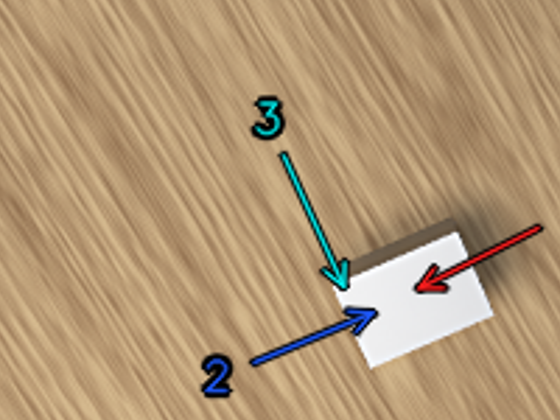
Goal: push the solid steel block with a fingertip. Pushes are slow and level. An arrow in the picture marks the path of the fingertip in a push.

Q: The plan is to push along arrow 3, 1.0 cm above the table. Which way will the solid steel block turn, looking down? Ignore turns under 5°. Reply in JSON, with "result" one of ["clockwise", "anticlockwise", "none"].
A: {"result": "anticlockwise"}
